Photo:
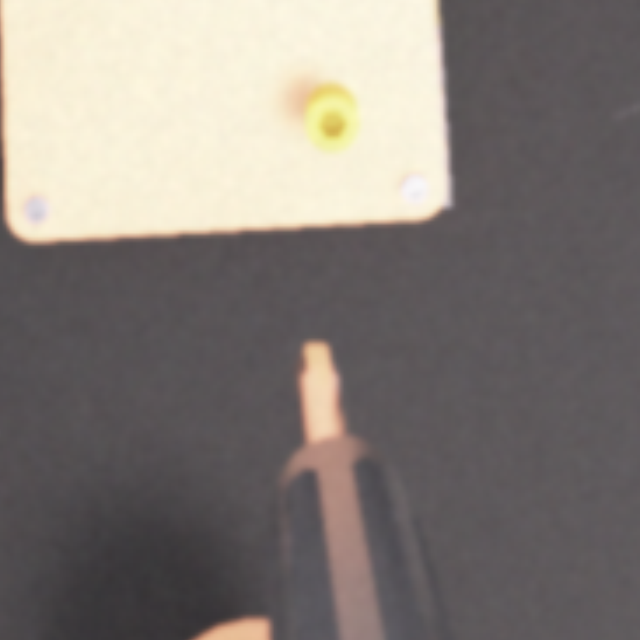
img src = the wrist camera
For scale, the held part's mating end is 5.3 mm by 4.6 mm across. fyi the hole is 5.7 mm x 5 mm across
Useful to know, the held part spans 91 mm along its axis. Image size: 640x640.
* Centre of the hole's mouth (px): [332, 124]
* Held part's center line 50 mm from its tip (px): [344, 544]
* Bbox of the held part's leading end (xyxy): [296, 344, 335, 385]
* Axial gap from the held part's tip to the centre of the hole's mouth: 70.2 mm
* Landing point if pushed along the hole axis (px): [313, 148]

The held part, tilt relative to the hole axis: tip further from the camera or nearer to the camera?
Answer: Further

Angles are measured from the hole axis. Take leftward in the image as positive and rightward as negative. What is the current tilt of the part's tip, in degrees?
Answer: 3°

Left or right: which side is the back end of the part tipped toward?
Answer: Right

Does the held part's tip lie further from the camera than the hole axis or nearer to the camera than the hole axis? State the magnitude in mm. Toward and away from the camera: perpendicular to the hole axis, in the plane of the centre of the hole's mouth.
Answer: Further, 3.9 mm

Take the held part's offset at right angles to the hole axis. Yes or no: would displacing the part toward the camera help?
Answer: Yes

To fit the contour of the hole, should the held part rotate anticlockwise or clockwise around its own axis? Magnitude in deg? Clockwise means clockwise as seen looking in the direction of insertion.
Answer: Can't tell exactly from this view: probably between 8° clockwise and 20° anticlockwise. I'd look again from closer, or from another side.

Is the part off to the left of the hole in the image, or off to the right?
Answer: It's off to the left.

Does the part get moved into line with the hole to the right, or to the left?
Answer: right
